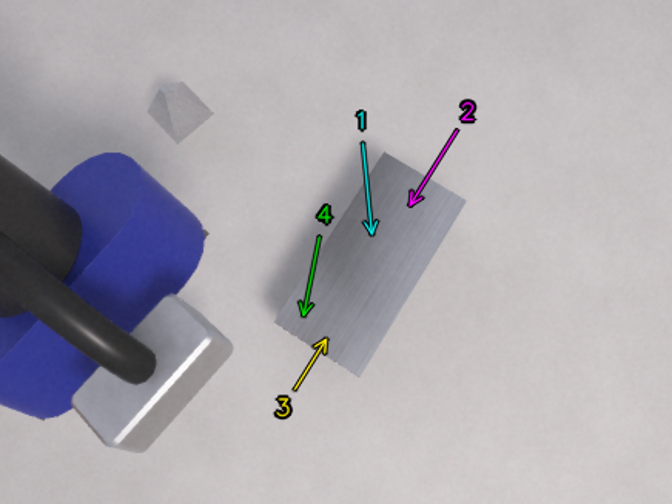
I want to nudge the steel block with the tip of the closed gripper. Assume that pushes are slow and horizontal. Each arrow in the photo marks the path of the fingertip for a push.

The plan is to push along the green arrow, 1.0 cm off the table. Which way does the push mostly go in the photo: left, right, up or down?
down

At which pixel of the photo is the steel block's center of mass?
[371, 267]

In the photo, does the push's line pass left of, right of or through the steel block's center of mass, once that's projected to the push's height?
Left of it

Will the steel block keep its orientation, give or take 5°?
No.
